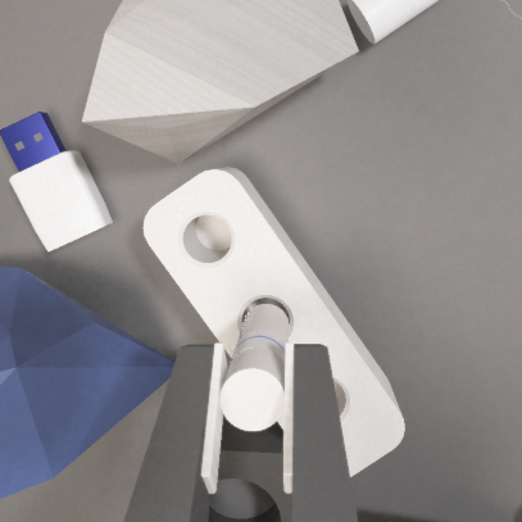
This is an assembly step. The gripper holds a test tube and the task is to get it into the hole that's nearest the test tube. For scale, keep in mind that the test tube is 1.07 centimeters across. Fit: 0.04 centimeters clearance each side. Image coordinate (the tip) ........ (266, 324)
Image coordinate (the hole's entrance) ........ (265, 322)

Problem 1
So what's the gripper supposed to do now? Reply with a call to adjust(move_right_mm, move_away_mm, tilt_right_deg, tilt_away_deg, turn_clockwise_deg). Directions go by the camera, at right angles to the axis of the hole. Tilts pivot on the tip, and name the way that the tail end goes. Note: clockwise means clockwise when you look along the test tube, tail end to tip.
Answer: adjust(-0.3, 0.0, 0, 0, 0)
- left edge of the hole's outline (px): (241, 317)
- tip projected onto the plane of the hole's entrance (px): (266, 322)
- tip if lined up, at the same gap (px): (265, 324)
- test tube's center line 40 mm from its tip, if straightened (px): (252, 396)
